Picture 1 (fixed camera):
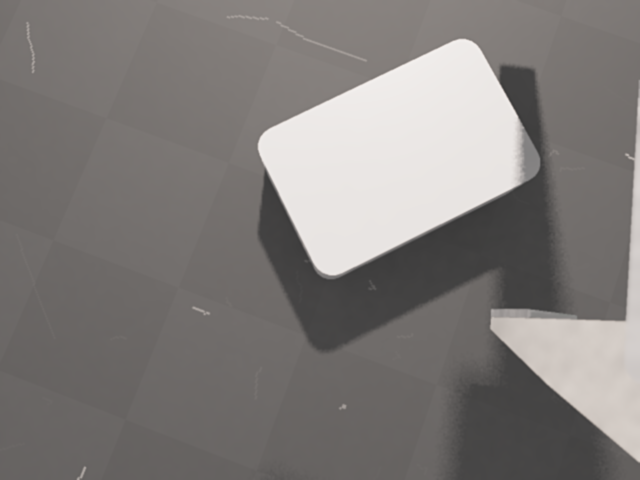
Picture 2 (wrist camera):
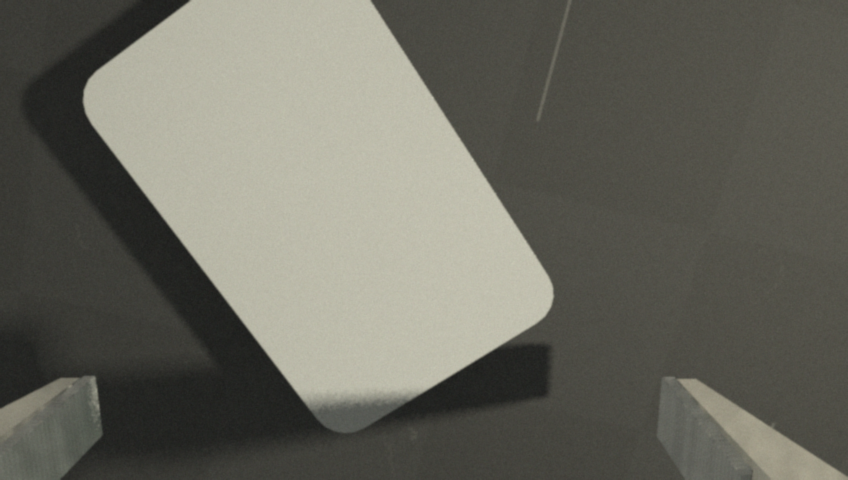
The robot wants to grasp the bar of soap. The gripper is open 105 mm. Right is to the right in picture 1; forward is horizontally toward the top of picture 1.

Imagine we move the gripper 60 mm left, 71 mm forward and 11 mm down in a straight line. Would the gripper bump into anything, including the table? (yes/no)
yes
